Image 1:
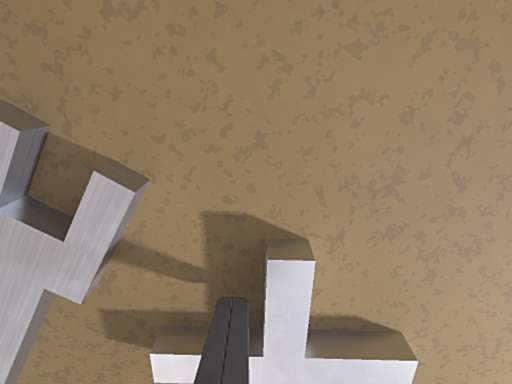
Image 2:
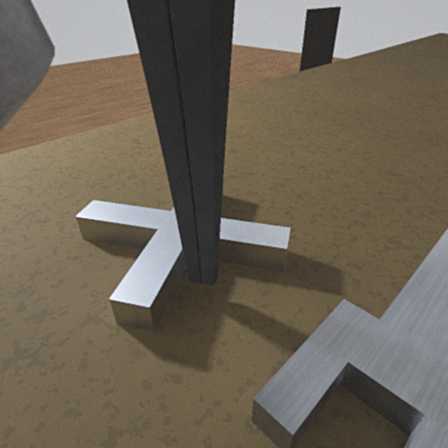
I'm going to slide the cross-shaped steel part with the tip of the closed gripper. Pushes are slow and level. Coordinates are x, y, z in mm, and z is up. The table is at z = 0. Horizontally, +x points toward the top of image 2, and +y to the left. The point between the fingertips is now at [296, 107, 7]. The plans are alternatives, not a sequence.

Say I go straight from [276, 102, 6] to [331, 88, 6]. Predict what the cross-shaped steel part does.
It slides, and turns counterclockwise by about 20° (seen from above).

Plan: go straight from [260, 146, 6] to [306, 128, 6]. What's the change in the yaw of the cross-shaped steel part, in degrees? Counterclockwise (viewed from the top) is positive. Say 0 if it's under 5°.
0

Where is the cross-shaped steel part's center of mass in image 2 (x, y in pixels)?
[181, 233]

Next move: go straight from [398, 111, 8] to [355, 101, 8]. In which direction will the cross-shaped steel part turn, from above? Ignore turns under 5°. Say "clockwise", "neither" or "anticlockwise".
clockwise

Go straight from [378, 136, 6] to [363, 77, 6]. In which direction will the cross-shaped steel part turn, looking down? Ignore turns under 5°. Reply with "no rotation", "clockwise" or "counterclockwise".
clockwise

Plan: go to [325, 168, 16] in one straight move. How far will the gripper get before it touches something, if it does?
About 7 mm

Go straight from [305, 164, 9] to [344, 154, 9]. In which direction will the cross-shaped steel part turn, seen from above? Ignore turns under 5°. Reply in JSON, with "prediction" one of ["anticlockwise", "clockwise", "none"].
{"prediction": "clockwise"}

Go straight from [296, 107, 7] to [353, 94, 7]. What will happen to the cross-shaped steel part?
It slides, and turns counterclockwise by about 35° (seen from above).

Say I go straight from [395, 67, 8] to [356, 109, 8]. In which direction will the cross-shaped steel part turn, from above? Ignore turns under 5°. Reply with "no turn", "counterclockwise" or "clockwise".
counterclockwise

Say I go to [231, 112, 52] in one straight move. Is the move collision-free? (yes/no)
yes

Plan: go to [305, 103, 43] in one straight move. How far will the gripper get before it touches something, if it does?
All the way

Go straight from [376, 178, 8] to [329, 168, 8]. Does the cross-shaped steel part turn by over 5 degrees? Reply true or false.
true

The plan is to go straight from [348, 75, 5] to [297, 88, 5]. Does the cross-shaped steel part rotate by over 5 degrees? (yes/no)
yes
